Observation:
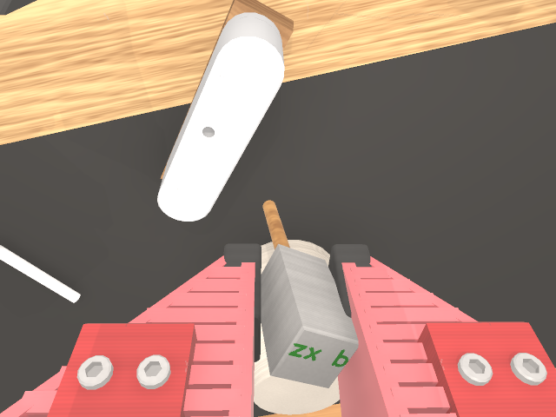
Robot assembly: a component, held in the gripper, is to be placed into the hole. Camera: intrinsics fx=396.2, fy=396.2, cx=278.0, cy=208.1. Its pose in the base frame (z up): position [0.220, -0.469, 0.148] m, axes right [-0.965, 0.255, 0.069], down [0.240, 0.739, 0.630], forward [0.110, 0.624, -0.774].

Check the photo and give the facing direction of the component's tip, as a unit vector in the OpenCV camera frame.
[-0.16, -0.45, 0.88]
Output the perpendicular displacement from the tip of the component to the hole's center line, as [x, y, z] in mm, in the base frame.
[16.5, -16.3, 0.1]
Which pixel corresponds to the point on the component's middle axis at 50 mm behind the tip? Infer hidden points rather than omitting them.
[302, 315]
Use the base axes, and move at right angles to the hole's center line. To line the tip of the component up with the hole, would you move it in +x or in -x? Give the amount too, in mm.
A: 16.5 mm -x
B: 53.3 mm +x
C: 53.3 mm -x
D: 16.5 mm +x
D
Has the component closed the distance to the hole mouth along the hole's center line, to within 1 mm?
no
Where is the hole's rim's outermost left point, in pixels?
[202, 131]
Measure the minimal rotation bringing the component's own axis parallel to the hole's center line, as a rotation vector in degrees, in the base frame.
[-13, 11, 0]
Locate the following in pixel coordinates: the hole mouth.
[208, 132]
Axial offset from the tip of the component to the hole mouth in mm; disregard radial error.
25.0 mm
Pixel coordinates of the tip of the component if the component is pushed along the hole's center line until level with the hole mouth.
[268, 158]
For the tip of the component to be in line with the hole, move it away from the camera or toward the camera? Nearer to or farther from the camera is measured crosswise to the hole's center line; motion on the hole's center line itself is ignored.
toward
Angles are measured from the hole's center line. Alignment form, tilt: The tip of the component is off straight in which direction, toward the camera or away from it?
The tip is off straight by 17° away from the camera.
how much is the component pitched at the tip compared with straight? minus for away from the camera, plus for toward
-17°
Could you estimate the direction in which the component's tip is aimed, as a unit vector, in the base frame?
[0.14, 0.17, -0.97]
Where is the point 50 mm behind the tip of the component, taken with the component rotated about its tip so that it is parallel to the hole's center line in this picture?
[272, 358]
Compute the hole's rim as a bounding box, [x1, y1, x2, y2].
[202, 126, 214, 137]
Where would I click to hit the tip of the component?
[269, 206]
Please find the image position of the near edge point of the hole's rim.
[208, 126]
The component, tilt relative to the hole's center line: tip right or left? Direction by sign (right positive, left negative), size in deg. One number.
-5
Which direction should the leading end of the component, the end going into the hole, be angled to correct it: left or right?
right
